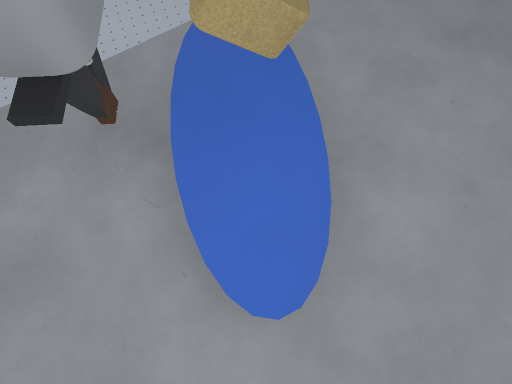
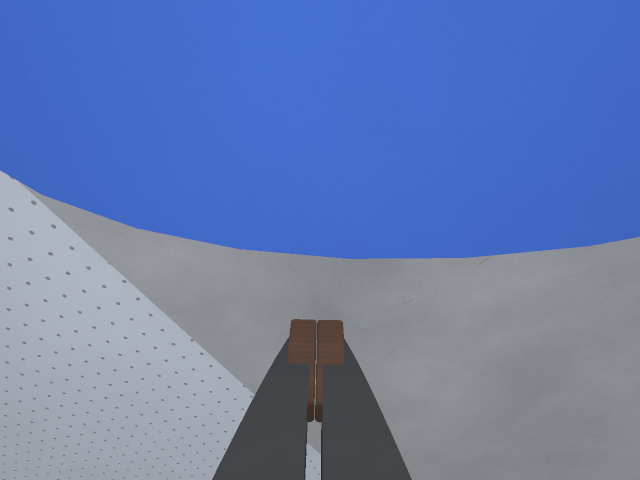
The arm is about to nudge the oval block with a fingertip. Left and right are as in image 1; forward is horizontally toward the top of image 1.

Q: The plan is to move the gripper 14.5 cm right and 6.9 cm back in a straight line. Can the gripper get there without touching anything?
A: No.
